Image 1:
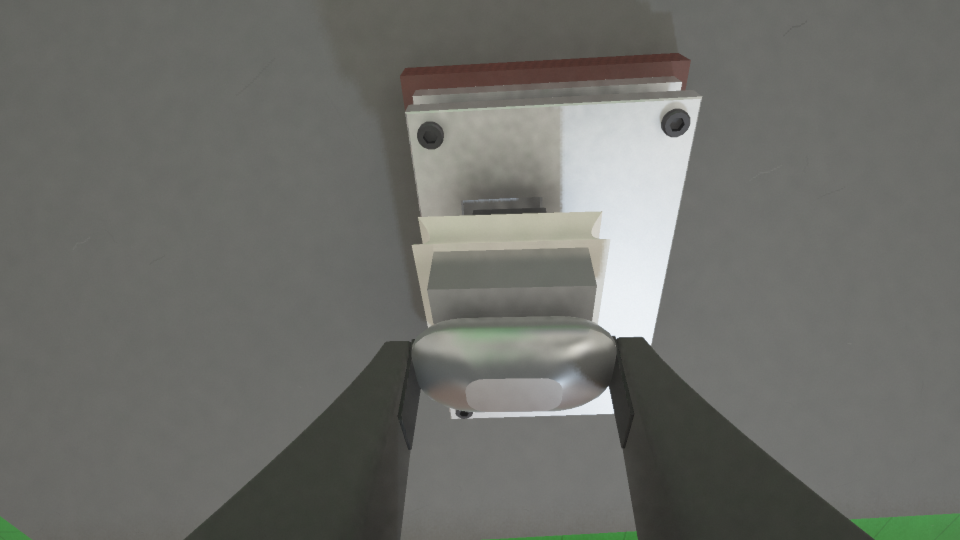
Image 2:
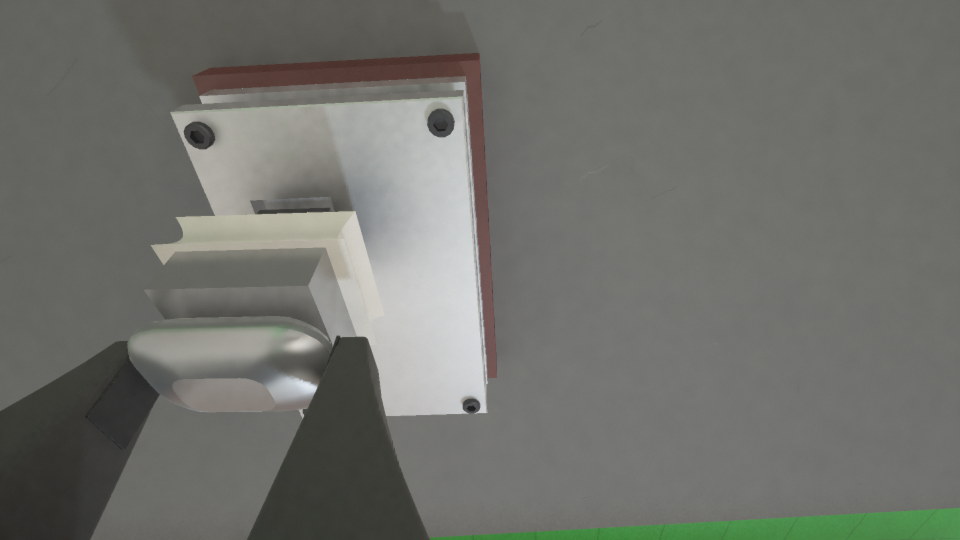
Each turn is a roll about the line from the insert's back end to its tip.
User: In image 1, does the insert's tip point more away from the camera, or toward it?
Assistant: away
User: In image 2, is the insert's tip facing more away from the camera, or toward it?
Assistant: away
